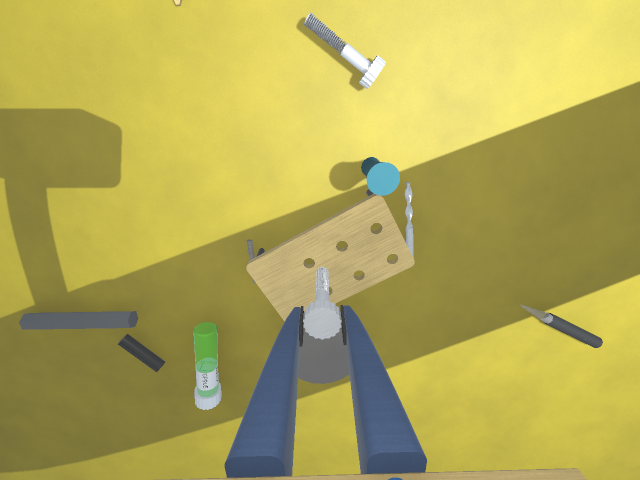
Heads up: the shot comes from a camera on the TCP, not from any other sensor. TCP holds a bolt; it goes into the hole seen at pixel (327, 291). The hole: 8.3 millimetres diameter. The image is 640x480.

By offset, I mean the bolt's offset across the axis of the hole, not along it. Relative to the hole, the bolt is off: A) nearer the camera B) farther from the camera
A
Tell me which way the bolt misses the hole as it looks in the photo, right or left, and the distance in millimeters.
Left, 2.6 millimeters
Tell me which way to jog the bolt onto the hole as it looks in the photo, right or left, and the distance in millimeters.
Right, 2.6 millimeters
